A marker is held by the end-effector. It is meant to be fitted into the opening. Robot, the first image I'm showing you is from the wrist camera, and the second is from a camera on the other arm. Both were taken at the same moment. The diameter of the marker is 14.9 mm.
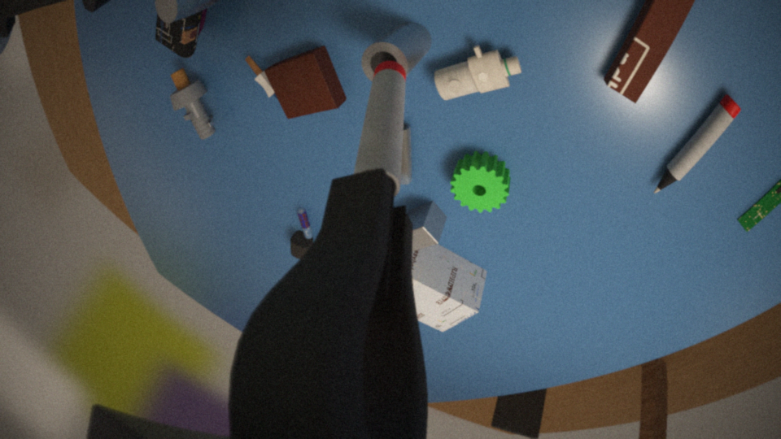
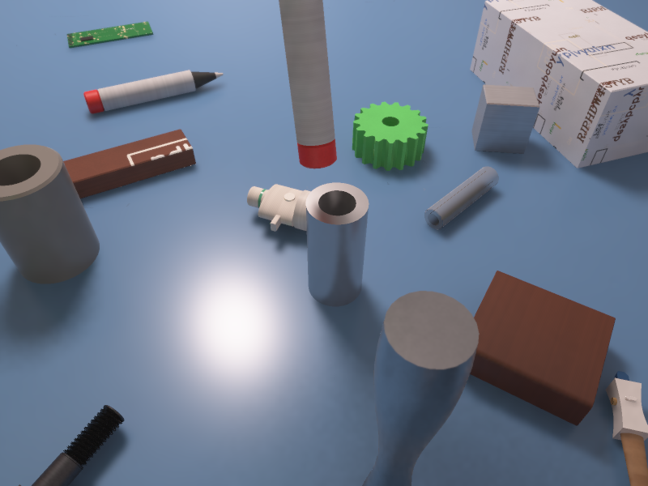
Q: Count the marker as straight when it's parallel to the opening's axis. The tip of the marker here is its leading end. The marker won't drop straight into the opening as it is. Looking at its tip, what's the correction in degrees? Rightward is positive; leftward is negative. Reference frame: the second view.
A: -6°
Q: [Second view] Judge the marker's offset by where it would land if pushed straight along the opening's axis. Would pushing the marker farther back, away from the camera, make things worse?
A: Yes
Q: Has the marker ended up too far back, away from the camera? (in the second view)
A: Yes
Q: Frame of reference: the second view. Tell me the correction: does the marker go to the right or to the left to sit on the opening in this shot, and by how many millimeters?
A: To the right, 7.8 millimeters
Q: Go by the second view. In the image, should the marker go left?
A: No
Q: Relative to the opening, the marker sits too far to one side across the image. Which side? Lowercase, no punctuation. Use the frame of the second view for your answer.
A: left
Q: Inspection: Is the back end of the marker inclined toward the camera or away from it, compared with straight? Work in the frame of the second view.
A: The back end is inclined 16° away from the camera.
